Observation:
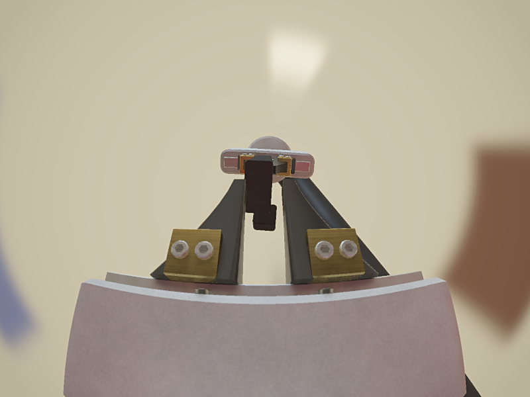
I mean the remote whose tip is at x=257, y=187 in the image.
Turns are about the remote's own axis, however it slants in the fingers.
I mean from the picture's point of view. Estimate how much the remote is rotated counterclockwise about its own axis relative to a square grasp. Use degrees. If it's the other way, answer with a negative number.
0
